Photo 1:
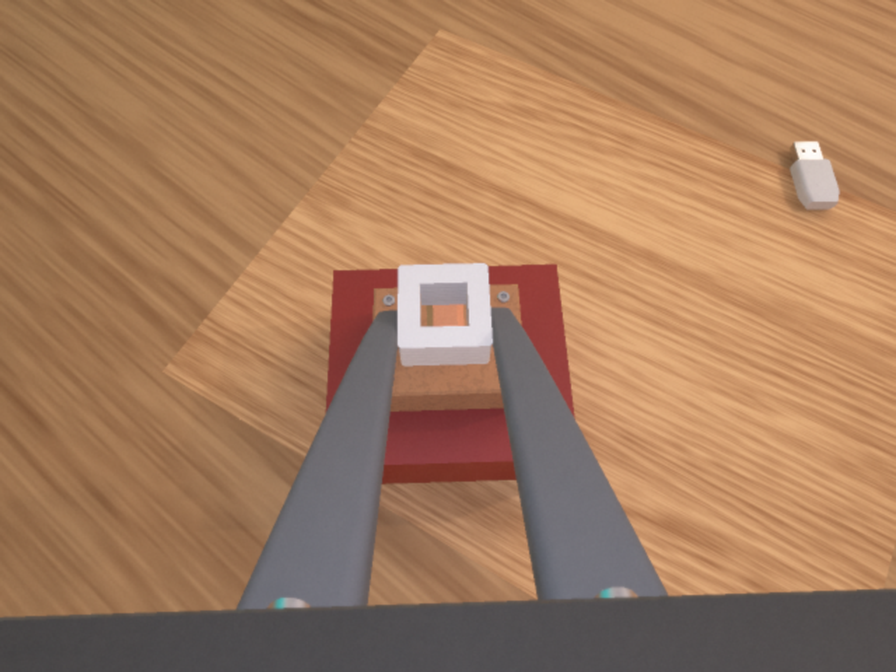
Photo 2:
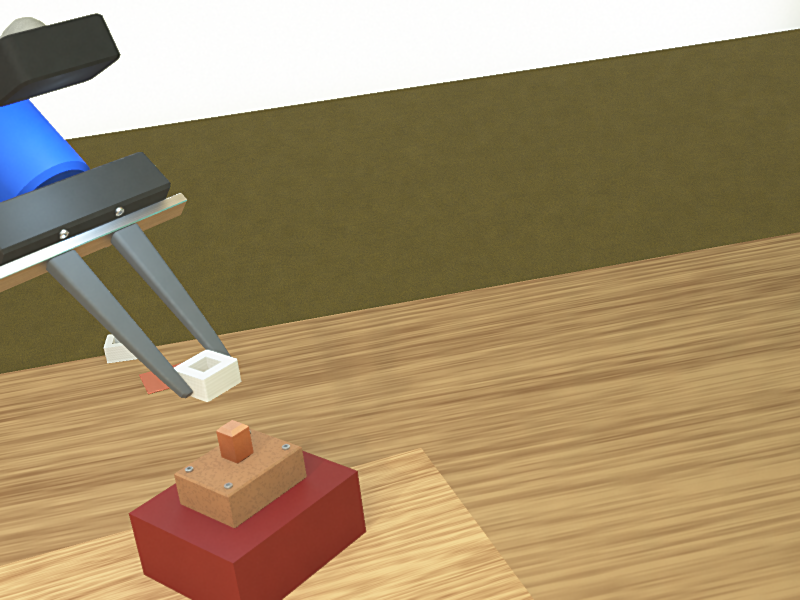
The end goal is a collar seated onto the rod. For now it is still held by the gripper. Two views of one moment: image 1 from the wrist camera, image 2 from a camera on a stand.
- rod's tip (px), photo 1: (445, 314)
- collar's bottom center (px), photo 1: (444, 325)
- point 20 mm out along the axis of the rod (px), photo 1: (444, 282)
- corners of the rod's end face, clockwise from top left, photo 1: (432, 303), (456, 303), (457, 324), (433, 325)
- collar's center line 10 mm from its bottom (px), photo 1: (444, 308)
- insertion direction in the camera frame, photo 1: [0.01, 0.40, 0.92]
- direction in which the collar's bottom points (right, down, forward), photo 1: [0.00, 0.40, 0.92]
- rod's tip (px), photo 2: (231, 425)
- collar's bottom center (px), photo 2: (209, 386)
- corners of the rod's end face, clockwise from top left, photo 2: (221, 426), (232, 419), (242, 423), (231, 430)
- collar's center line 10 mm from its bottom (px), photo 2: (205, 368)
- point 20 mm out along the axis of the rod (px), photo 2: (224, 389)
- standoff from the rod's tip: 0.0181 m
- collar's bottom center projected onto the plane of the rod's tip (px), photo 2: (215, 418)
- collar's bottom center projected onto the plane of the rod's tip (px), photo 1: (445, 350)
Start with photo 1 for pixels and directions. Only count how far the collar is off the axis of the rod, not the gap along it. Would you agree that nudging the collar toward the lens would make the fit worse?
Yes
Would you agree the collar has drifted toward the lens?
Yes
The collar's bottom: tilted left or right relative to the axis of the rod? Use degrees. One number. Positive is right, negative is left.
-1
